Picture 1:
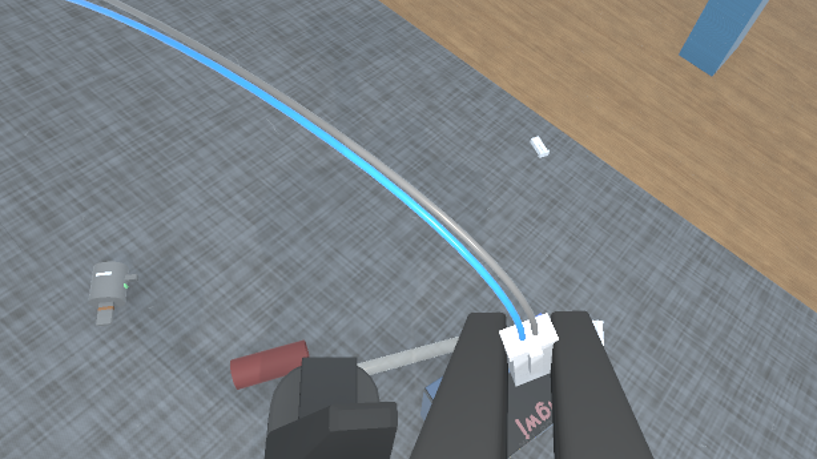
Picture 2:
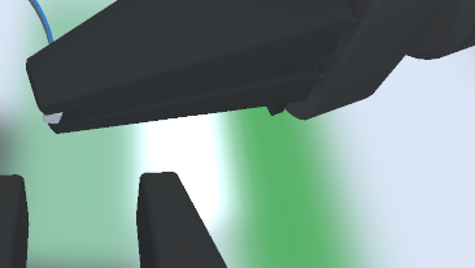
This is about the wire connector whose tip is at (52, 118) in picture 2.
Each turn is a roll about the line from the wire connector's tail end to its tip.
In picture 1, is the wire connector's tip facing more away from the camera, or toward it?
Away
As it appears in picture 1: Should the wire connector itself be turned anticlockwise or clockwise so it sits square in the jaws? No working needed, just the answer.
Clockwise
